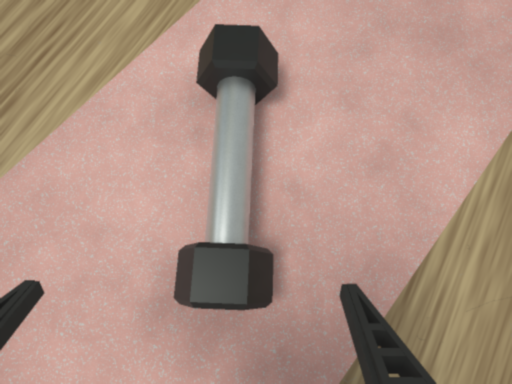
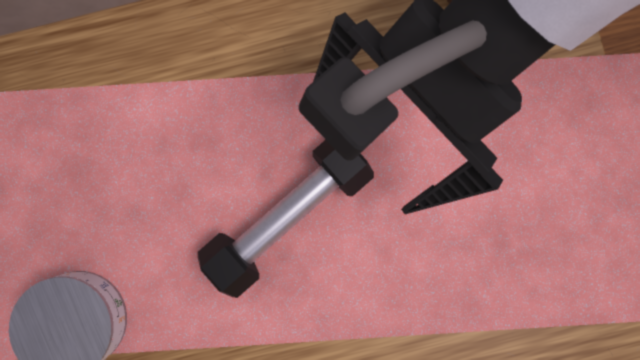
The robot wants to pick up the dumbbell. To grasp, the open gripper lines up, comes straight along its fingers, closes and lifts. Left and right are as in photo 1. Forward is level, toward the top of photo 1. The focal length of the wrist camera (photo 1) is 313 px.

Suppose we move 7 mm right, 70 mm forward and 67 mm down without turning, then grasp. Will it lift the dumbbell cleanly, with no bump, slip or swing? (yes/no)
yes

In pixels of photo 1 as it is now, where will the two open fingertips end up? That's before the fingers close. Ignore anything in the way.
[149, 160] and [312, 162]

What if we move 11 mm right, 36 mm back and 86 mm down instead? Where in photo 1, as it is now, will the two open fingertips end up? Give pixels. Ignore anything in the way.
[150, 350] and [323, 352]

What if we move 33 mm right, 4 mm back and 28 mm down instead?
[166, 295] and [402, 297]

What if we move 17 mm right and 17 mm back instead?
[86, 343] and [397, 346]

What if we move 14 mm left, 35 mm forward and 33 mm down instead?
[73, 205] and [285, 207]
